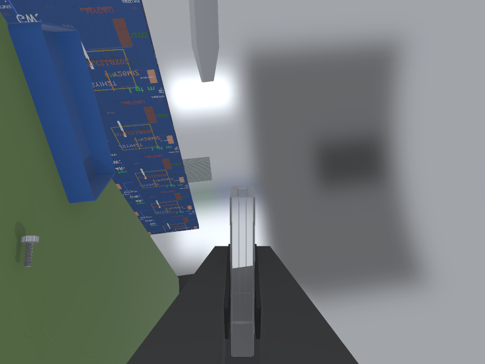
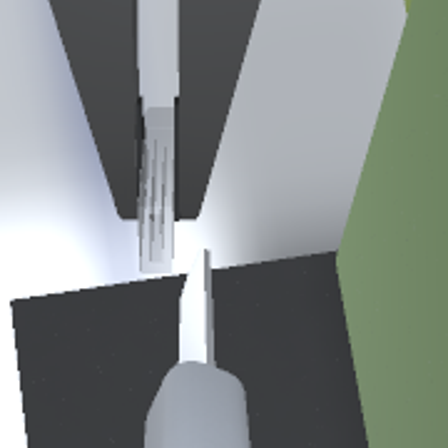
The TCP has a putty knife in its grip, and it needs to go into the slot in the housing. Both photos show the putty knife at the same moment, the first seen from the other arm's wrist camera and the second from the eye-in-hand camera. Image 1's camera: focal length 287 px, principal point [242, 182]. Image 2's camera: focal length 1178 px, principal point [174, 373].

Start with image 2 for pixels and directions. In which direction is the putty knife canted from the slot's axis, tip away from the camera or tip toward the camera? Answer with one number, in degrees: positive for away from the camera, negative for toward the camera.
+13
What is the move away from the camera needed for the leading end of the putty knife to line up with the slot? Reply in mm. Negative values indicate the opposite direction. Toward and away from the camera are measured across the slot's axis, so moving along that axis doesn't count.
+13
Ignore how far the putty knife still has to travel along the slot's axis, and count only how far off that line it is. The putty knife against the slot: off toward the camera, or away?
toward the camera
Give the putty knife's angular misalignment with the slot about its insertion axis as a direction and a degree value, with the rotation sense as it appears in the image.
clockwise 24 deg
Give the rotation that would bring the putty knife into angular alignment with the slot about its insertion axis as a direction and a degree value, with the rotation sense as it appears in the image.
anticlockwise 24 deg
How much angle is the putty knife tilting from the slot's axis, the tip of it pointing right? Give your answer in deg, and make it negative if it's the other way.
0
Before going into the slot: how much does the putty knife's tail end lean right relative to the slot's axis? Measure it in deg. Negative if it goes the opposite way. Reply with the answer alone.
0
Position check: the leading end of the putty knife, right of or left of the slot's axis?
right
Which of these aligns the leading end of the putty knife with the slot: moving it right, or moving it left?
left
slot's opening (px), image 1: [242, 191]
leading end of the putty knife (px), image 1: [207, 81]
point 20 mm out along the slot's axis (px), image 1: [242, 127]
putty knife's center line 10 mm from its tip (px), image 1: [205, 37]
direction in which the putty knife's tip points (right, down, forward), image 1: [0.00, 0.92, 0.39]
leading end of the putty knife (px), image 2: [195, 261]
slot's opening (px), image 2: [155, 240]
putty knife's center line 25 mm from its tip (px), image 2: [195, 306]
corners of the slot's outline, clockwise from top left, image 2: [149, 216], [160, 216], [161, 263], [151, 263]
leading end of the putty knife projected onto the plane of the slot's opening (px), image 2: [195, 186]
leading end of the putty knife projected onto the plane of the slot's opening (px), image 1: [210, 201]
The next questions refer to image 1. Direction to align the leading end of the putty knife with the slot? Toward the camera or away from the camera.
away
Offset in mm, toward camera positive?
13 mm
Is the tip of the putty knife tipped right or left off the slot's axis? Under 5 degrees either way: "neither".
neither
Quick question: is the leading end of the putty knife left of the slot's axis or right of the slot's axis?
left
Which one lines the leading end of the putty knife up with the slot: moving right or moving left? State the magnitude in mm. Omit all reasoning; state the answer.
9 mm right
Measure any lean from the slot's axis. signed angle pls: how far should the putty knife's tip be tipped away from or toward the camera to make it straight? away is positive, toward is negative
-13°
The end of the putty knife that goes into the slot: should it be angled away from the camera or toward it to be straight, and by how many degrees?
Toward the camera, 13°
